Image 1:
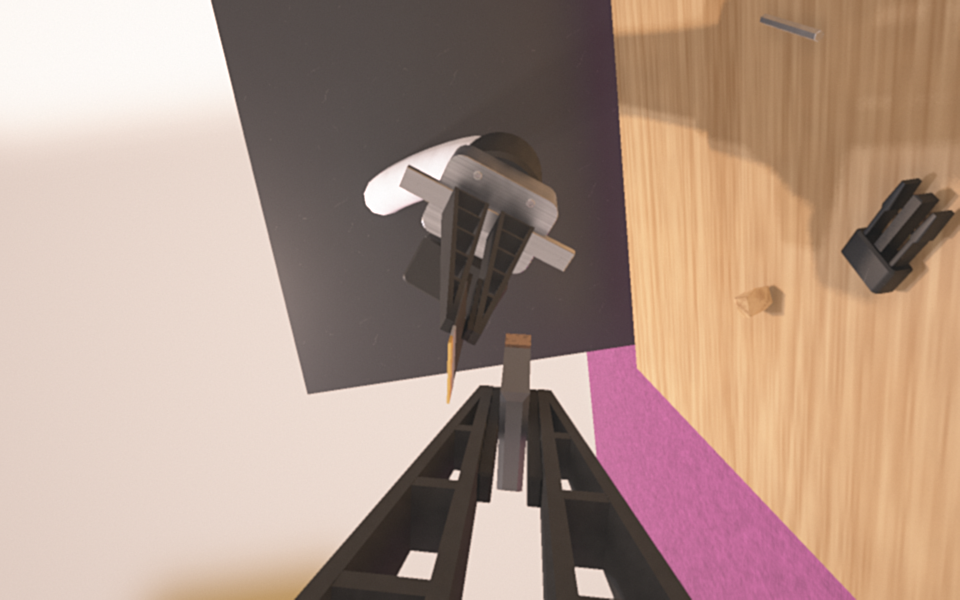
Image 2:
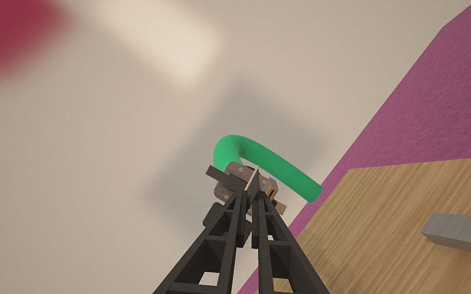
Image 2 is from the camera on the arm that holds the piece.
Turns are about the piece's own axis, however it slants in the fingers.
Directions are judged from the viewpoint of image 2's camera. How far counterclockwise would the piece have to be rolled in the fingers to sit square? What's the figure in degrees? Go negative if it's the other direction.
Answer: +24
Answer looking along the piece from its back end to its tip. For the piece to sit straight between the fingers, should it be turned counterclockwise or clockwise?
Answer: Counterclockwise
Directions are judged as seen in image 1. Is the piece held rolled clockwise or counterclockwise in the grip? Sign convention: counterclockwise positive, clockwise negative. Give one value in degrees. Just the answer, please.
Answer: +24
